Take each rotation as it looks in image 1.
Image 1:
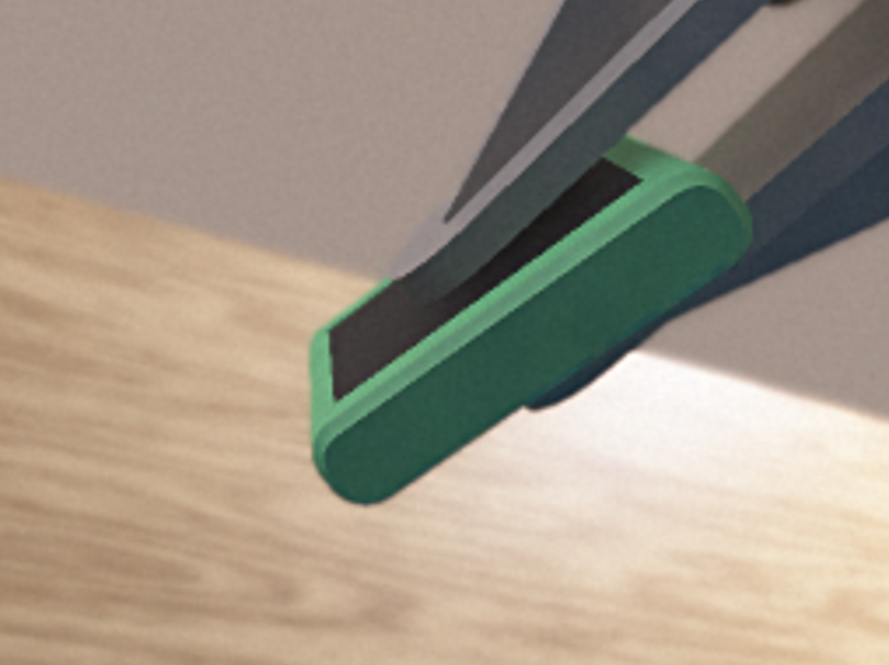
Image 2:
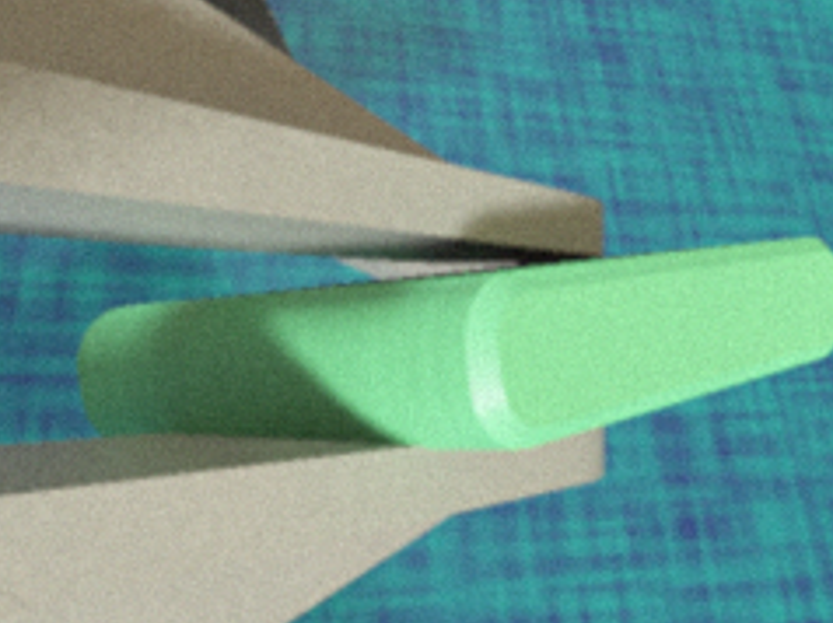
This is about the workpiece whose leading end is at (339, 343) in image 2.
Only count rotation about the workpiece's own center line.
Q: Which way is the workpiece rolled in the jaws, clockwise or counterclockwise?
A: clockwise
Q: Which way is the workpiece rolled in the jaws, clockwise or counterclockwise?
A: clockwise
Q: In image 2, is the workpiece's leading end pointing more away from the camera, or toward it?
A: away
